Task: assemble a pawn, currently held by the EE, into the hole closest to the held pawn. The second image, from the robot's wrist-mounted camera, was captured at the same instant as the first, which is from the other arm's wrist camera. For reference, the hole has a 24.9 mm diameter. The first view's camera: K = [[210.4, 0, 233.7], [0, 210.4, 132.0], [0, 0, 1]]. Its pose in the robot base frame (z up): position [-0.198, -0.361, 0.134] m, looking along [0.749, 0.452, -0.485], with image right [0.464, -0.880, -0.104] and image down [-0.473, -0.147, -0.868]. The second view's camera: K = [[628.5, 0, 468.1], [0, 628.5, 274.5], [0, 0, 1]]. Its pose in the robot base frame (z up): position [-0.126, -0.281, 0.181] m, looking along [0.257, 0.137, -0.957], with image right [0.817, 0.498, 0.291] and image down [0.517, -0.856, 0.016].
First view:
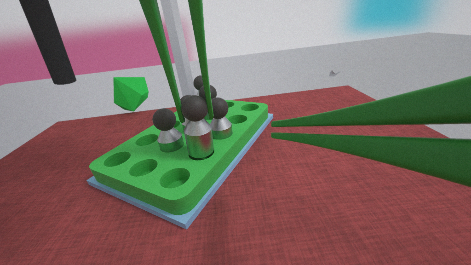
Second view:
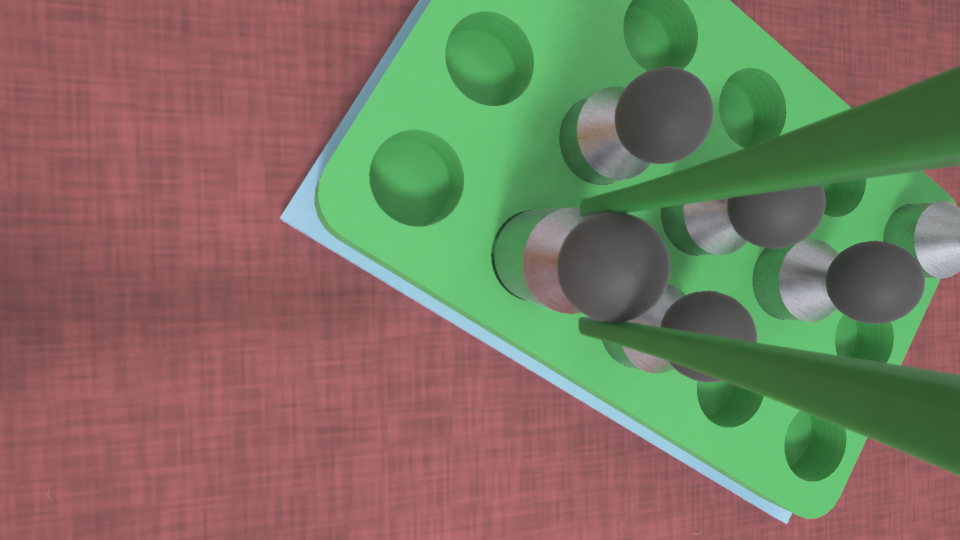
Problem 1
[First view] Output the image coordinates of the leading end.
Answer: [200, 150]
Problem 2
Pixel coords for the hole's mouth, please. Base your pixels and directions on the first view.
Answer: [201, 152]
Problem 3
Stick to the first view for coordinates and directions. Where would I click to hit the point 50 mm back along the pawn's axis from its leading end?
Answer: [193, 102]
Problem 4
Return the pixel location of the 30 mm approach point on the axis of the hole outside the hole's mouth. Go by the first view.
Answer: [195, 124]
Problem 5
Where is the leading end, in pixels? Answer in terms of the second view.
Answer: [538, 255]
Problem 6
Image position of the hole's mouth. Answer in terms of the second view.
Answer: [534, 255]
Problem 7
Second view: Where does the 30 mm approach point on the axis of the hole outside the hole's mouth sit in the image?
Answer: [586, 253]
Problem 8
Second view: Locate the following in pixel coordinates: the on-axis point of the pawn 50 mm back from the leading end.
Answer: [626, 269]
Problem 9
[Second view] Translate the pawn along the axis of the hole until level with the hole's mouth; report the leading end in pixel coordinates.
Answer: [534, 255]
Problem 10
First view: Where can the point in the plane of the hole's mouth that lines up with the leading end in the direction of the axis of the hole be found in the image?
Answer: [201, 152]
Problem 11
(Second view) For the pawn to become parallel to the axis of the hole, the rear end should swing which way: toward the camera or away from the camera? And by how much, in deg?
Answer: away, 4°
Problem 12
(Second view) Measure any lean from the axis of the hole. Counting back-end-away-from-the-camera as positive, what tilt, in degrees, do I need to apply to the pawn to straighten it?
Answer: 4 degrees
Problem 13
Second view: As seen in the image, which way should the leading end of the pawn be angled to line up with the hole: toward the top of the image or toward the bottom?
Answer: bottom
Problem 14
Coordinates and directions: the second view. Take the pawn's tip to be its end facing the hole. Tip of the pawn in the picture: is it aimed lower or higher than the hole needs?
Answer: higher
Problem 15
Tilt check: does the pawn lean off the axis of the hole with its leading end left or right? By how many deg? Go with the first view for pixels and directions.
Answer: left, 3°
